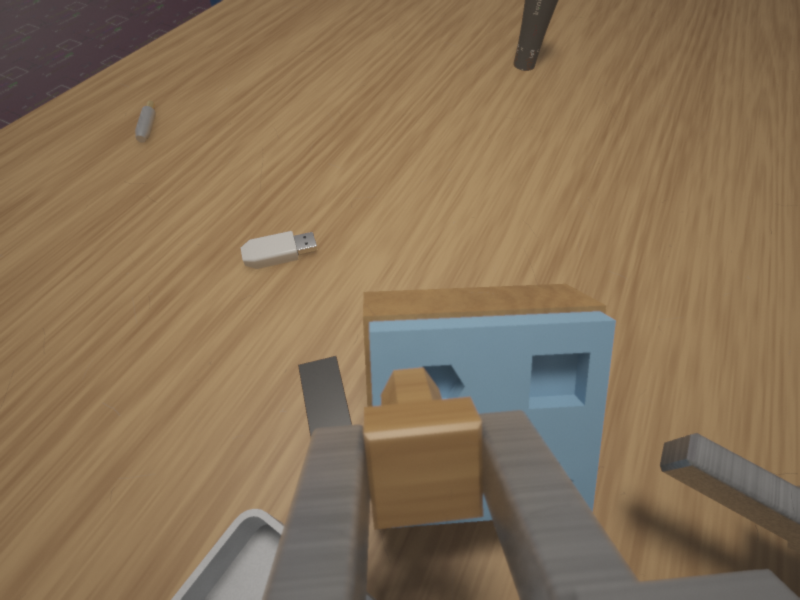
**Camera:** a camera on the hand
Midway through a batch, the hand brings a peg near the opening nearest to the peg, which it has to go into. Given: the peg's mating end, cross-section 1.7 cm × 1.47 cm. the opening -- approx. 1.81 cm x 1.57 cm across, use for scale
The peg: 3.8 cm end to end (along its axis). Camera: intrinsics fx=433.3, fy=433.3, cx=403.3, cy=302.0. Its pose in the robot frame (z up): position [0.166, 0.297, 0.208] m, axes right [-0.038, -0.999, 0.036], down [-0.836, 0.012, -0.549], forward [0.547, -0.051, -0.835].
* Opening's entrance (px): (436,388)
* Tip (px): (409,391)
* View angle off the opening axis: 29 deg
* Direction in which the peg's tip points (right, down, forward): [-0.08, -0.28, 0.96]
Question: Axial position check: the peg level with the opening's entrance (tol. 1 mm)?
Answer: No
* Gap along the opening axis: 11 mm
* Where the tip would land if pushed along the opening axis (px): (406,375)
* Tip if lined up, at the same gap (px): (442,405)
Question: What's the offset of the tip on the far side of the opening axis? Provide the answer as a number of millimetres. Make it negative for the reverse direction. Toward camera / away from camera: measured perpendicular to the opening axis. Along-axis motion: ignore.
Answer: -7
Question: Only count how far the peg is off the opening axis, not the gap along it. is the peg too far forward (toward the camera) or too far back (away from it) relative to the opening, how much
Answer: too far forward, 7 mm
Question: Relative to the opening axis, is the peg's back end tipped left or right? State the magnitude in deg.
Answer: 0 deg
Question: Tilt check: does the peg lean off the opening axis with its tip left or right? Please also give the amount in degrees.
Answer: 0 deg
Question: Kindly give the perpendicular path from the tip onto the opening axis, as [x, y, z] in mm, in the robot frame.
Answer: [-2.9, -9.7, -3.8]
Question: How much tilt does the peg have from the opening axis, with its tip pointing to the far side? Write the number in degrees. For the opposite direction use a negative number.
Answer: 0
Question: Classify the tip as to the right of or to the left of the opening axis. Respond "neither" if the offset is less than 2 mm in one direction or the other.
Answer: Left
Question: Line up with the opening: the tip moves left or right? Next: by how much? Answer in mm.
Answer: Right, 8 mm
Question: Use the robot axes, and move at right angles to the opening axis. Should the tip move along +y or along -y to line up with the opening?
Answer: -y
